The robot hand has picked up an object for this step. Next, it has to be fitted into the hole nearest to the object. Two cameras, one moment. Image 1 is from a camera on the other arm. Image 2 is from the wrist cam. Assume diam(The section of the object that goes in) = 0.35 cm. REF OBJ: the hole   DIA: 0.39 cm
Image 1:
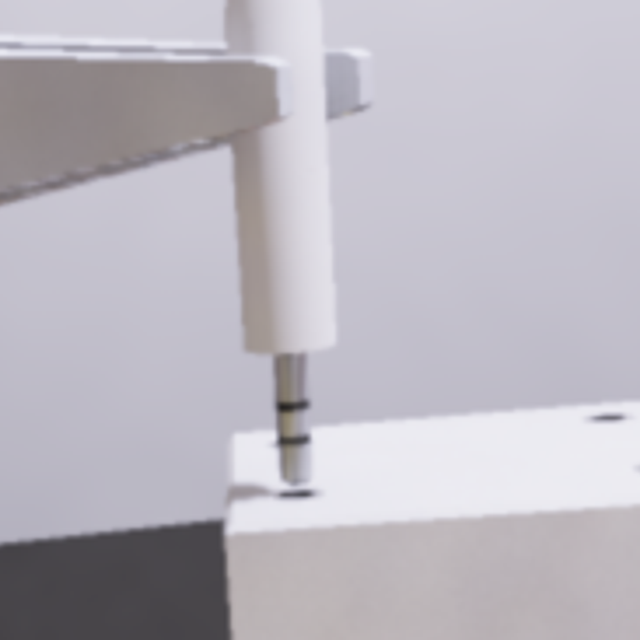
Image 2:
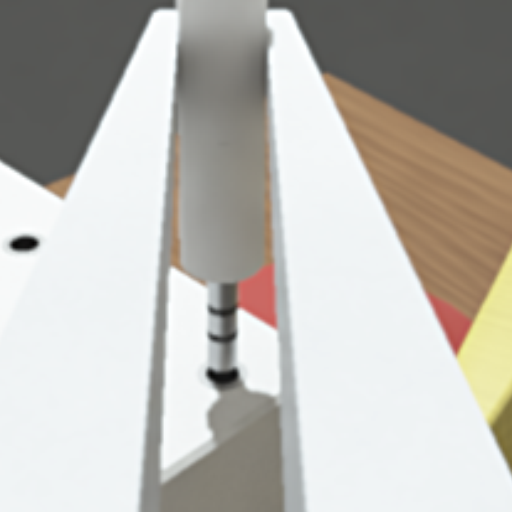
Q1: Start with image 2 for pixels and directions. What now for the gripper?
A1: It's lined up and straight, so guide it straight in.
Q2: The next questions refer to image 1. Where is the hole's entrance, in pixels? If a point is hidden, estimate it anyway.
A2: (297, 494)
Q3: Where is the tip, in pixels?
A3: (296, 482)
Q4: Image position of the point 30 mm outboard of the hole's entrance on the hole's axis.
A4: (281, 195)
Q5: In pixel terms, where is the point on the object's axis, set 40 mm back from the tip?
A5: (275, 73)
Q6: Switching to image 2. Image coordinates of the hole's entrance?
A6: (222, 373)
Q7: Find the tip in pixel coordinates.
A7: (222, 364)
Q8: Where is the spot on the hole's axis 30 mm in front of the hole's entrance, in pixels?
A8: (222, 139)
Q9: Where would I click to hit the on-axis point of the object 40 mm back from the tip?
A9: (222, 43)
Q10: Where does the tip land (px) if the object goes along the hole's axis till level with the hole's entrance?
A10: (222, 374)
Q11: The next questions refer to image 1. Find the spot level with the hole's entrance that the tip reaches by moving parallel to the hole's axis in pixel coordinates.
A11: (297, 494)
